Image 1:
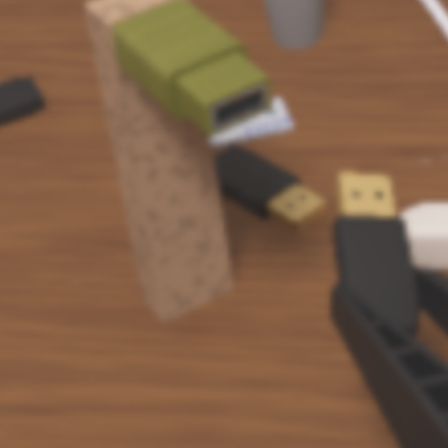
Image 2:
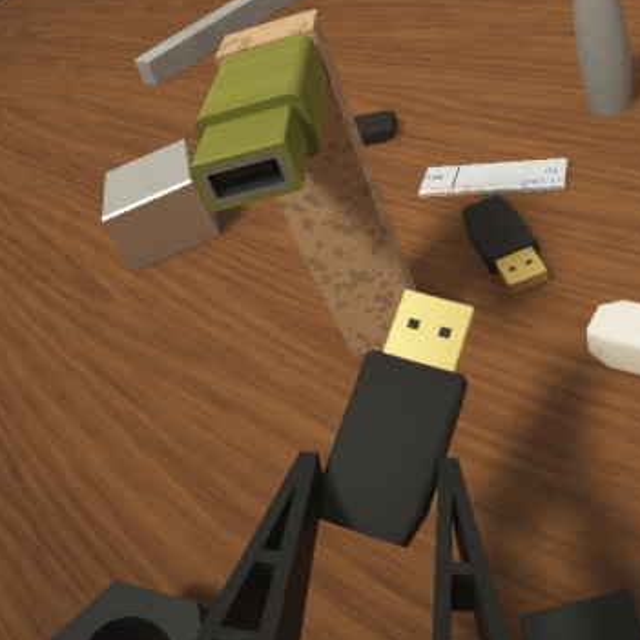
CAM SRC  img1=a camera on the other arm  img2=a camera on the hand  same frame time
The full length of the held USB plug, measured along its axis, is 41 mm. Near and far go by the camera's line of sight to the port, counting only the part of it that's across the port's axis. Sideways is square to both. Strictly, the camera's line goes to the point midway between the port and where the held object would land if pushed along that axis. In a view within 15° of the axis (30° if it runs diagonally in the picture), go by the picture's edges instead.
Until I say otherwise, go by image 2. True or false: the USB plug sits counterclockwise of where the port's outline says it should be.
False.
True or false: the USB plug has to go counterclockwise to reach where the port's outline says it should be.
True.
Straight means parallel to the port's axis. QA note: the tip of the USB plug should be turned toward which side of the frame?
Left
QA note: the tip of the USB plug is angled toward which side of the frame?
Right
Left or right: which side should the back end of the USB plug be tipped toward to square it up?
Right
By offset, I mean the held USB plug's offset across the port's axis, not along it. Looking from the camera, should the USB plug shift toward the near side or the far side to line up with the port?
Near side
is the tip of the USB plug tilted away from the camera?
no
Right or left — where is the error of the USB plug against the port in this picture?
Right
